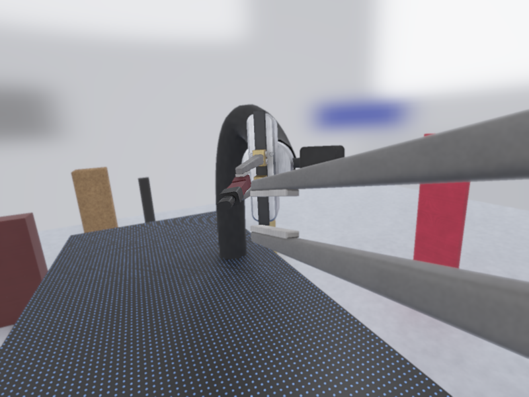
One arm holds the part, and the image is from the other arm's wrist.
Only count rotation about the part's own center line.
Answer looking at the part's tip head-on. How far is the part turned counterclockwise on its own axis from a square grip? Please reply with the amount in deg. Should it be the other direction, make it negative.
9

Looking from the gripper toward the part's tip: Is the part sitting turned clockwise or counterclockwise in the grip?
Clockwise

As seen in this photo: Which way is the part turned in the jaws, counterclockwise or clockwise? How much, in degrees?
9 deg counterclockwise

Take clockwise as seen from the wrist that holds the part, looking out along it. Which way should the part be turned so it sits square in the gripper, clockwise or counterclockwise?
Counterclockwise
